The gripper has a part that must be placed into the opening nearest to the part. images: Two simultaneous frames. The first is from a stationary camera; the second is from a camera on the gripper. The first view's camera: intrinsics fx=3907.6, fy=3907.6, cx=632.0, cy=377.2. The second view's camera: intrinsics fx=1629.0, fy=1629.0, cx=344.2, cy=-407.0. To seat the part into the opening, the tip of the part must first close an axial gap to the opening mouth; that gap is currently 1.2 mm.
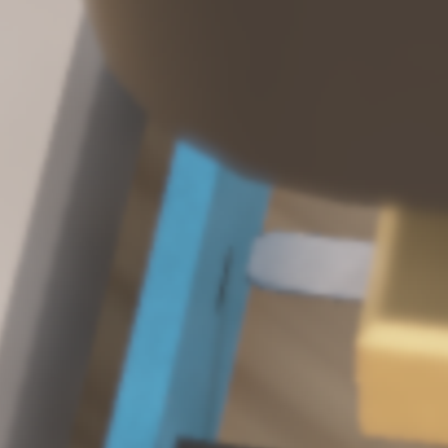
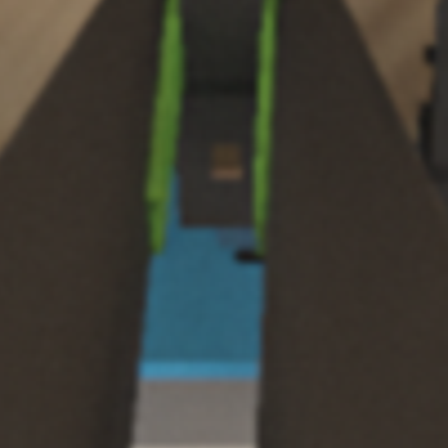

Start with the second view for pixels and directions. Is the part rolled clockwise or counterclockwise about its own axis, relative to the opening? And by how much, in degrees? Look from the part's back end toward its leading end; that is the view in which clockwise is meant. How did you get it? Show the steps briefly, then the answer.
Across its leading end, its midline runs from [222, 245] to [255, 245]
Matched to the opening, that would run from [222, 245] to [255, 245]
So it's rolled about 0°
Answer: 0 degrees
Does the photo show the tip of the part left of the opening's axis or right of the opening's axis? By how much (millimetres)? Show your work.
Leading end at [238, 245], opening at [260, 256]
Gap along the axis ≈ 1.2 mm
Pushed straight in, it lands at [239, 253]
Its miss has a component of 20.9 px left
Scale that way ≈ 12.07 px/mm
Offset = 20.9 / 12.07 = 1.7 mm
Answer: Left, 1.7 mm
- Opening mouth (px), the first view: [224, 280]
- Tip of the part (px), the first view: [251, 258]
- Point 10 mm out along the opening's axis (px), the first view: [405, 302]
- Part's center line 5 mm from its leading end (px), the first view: [341, 269]
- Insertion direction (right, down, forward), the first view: [-0.99, -0.12, 0.04]
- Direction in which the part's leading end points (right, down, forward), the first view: [-0.99, -0.12, 0.04]
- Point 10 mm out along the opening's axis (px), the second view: [257, 182]
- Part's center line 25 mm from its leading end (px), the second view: [226, 44]
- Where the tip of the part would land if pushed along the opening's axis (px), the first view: [230, 256]
